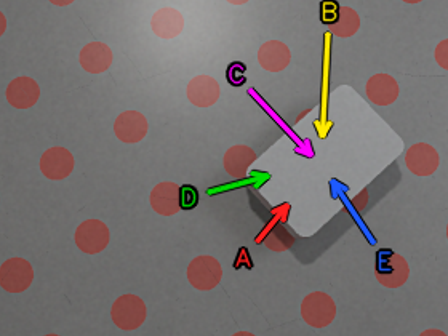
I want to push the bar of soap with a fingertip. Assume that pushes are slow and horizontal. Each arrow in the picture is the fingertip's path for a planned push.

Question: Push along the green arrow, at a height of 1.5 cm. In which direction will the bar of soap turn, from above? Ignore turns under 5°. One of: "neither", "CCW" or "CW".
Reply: neither
